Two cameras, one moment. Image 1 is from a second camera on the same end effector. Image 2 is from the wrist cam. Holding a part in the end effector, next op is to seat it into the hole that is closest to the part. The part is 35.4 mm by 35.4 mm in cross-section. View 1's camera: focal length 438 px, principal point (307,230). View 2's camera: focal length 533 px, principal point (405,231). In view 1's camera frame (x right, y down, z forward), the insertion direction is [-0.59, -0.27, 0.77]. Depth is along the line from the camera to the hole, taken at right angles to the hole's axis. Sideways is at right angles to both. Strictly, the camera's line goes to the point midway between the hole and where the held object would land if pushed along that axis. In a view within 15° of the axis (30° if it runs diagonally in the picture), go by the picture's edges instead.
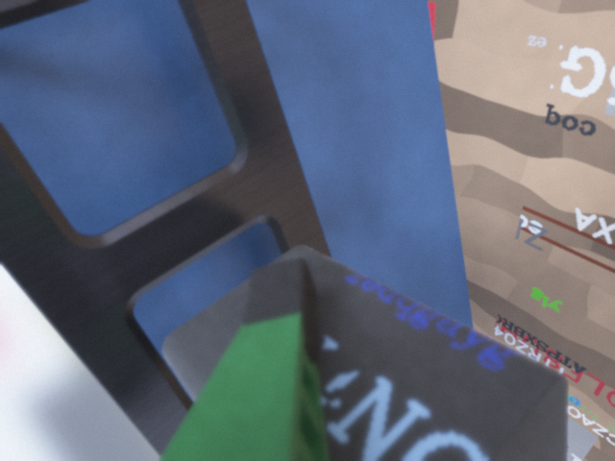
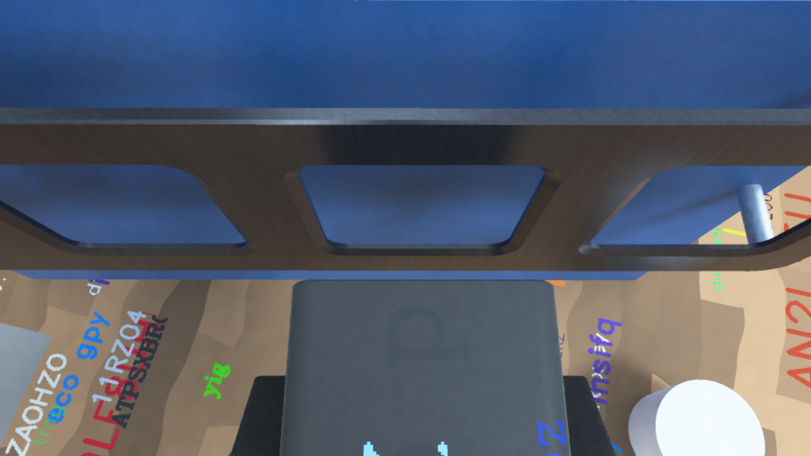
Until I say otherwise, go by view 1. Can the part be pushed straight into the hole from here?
Yes. It's lined up and straight, so guide it straight in.
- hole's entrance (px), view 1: (234,317)
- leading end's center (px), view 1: (266,347)
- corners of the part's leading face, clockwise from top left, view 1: (154,342), (305,237), (346,351), (229,453)
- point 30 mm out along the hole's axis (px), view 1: (307,384)
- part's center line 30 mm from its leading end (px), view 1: (362,435)
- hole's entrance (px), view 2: (419,220)
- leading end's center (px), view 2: (420,308)
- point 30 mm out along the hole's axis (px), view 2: (421,404)
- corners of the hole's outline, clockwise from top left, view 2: (293,171), (553,172), (506,253), (328,253)
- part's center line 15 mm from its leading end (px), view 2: (421,406)
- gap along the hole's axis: 15 mm
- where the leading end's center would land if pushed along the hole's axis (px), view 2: (419,219)
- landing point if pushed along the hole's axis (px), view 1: (234,317)
